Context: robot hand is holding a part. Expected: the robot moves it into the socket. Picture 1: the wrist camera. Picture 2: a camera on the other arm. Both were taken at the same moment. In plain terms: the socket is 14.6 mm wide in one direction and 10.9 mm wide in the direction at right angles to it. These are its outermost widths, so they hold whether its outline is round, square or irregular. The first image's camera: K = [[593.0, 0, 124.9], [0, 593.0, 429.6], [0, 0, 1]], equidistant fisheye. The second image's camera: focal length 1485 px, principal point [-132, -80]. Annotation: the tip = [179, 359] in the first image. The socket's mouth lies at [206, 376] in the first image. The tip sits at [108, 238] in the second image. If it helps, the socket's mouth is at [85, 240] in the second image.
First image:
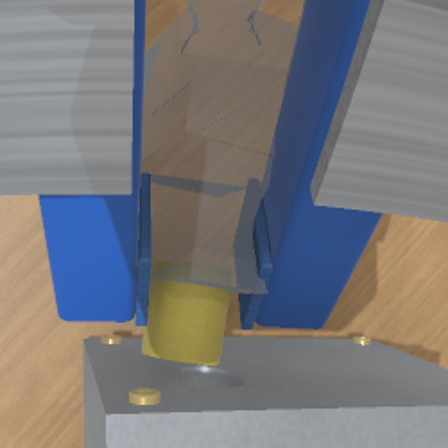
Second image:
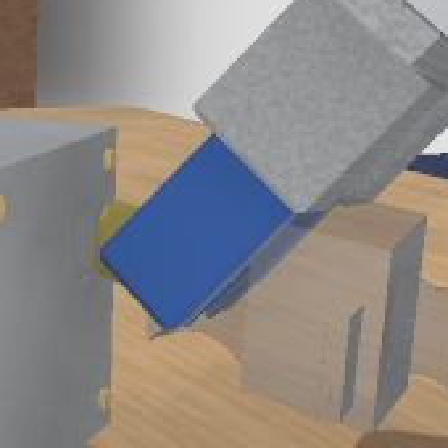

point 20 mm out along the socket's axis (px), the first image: [210, 245]
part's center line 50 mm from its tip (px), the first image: [219, 53]
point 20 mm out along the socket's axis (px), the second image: [199, 254]
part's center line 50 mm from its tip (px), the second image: [395, 320]
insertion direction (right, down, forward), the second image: [-0.89, -0.02, 0.45]
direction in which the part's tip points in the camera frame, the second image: [-0.81, -0.14, 0.57]
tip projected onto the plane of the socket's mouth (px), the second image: [93, 236]
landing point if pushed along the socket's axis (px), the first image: [178, 377]

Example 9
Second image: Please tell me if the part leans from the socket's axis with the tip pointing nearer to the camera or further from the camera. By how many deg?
further, 7 degrees

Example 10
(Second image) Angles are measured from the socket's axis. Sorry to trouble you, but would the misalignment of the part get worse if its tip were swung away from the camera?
Yes

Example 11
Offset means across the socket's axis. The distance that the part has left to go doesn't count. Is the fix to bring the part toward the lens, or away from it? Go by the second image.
Toward the lens, 4 mm.

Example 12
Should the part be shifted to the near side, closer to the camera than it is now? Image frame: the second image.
Yes

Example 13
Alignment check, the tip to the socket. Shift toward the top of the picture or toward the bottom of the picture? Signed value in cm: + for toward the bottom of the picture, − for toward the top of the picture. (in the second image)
0.1

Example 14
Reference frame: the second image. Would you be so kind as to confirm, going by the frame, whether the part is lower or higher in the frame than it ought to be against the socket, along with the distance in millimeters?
Higher, 1 mm

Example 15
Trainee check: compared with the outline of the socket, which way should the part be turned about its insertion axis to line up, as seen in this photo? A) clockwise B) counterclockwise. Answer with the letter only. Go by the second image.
A

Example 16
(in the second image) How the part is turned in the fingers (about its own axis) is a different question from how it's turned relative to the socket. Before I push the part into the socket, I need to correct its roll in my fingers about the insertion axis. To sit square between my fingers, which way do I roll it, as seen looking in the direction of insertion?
Clockwise

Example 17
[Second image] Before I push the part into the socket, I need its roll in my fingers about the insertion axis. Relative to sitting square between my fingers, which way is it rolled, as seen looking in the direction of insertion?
Counterclockwise

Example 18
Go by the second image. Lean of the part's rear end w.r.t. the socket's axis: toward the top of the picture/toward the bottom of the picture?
down

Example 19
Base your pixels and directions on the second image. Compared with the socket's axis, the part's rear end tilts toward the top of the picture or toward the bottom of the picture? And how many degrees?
down, 9 degrees

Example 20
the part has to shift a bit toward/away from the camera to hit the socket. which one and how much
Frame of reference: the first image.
away, 1 mm

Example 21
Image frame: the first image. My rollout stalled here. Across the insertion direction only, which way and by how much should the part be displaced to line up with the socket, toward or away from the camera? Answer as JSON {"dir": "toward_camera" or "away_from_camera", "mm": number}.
{"dir": "away_from_camera", "mm": 1}
